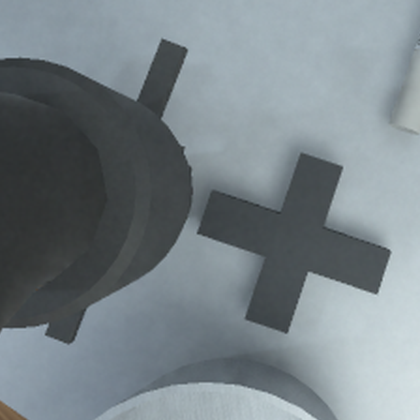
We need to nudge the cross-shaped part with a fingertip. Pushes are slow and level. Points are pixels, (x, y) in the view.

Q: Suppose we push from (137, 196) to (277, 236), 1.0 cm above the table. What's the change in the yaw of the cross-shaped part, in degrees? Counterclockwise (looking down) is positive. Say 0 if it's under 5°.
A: 0
